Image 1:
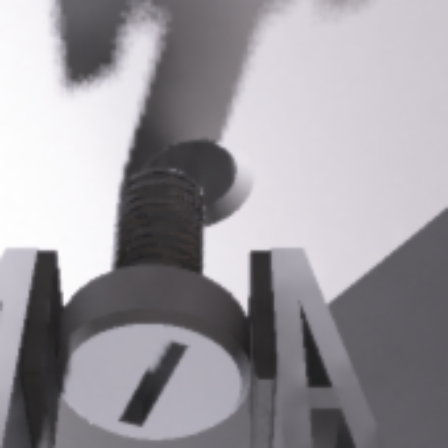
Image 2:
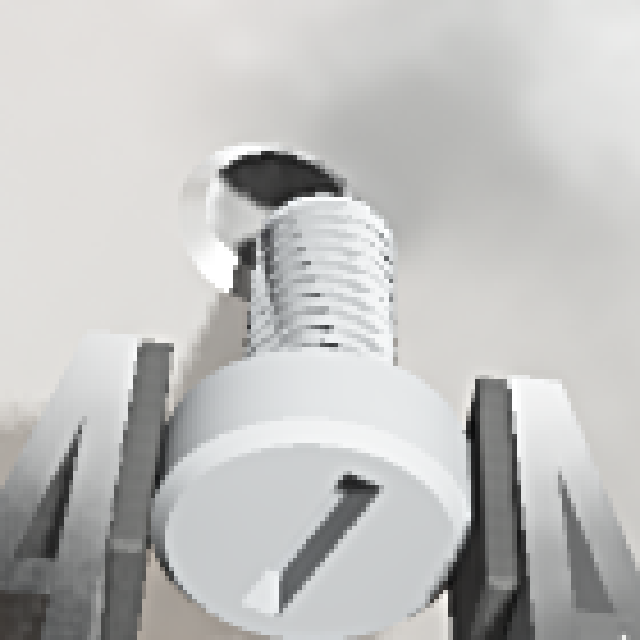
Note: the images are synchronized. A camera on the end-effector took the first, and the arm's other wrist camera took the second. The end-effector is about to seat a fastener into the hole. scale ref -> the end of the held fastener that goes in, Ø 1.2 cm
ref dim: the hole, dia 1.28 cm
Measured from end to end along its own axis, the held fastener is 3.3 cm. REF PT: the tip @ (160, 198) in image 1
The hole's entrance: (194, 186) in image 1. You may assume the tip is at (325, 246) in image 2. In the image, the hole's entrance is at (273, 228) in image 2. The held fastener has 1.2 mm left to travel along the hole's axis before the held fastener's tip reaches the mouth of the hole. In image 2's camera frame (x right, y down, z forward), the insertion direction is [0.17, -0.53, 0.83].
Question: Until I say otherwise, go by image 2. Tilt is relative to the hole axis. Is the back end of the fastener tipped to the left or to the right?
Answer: right
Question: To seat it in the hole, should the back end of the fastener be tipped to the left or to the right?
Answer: left
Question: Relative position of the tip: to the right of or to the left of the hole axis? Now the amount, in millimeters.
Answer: right, 5 mm
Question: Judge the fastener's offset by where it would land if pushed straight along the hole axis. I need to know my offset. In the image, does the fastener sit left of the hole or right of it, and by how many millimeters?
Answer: Right of it, 5 mm
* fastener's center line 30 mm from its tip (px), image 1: (153, 365)
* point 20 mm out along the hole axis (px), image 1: (223, 294)
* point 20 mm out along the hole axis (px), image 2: (210, 374)
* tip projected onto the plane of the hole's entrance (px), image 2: (328, 238)
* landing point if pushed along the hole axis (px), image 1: (159, 192)
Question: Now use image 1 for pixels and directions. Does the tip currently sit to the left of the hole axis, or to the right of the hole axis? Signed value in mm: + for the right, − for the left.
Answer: -5
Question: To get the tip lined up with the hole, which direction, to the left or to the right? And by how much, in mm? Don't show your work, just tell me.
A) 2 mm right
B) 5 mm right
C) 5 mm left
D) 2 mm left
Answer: B
